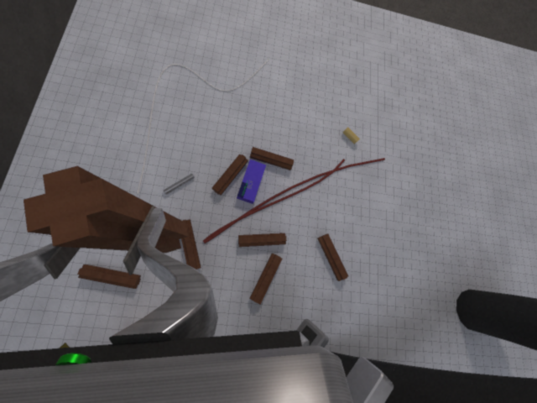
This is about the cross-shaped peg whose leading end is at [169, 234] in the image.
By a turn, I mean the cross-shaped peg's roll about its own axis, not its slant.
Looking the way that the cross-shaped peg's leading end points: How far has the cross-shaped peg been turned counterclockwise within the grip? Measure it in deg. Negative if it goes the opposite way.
15.1
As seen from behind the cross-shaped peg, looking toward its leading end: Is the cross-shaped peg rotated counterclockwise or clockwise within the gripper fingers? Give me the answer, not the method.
counterclockwise
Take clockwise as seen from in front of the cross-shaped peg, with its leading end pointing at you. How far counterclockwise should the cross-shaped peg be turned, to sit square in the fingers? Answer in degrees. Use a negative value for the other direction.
15.1
